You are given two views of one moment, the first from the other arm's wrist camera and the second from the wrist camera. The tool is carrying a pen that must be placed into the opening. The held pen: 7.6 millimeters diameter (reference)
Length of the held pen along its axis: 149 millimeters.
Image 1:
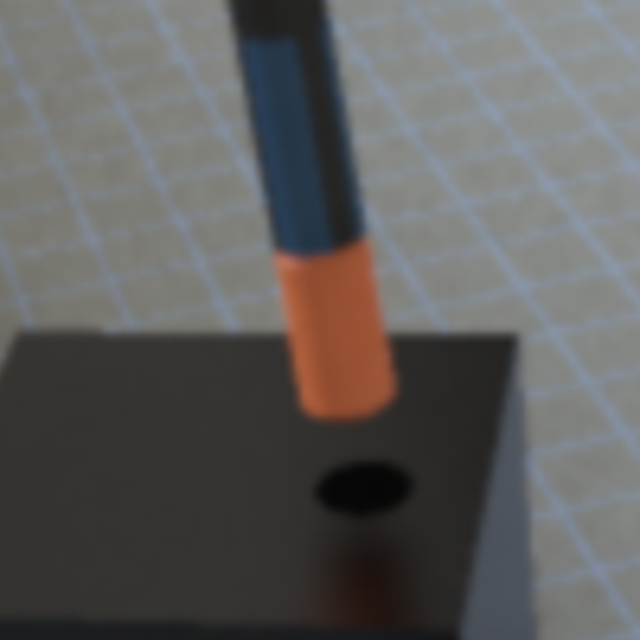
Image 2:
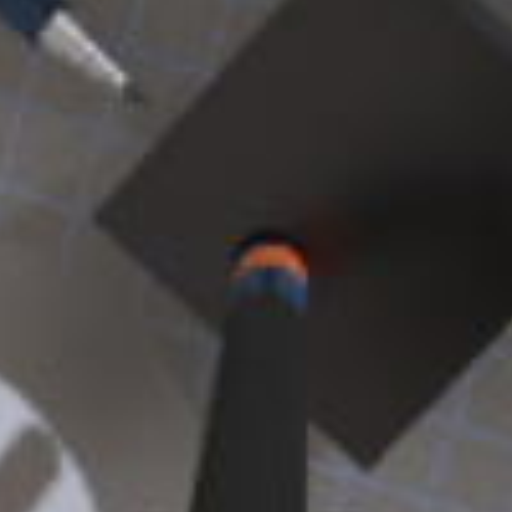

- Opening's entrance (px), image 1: (364, 488)
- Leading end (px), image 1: (350, 405)
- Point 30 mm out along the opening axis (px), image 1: (333, 164)
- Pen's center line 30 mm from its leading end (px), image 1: (287, 58)
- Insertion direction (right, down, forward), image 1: [0.11, 0.82, 0.56]
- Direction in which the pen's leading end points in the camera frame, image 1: [0.18, 0.87, 0.45]
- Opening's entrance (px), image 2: (268, 264)
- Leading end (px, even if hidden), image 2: (270, 277)
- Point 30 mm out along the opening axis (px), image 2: (224, 310)
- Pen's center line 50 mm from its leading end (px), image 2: (262, 364)
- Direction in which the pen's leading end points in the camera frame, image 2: [0.00, -0.17, 0.99]
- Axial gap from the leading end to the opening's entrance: 7 mm
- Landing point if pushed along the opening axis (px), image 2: (280, 266)
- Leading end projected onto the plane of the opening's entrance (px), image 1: (357, 480)
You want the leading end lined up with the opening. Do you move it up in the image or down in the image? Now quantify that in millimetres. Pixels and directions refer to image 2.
0 mm
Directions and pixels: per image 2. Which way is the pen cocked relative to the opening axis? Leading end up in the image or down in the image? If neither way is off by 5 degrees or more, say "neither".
neither
